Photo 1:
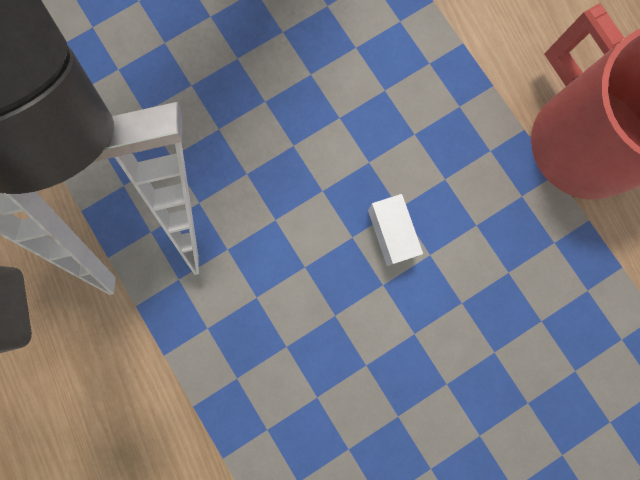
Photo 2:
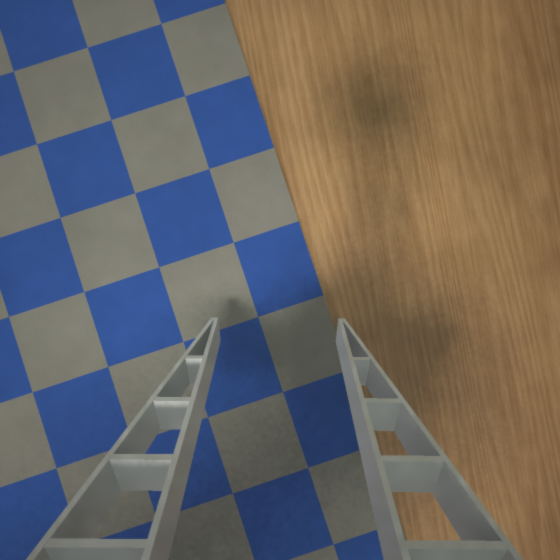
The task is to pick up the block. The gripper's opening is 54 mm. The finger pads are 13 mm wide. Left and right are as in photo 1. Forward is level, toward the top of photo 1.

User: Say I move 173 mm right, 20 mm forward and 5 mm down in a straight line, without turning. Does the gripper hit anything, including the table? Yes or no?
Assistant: Yes
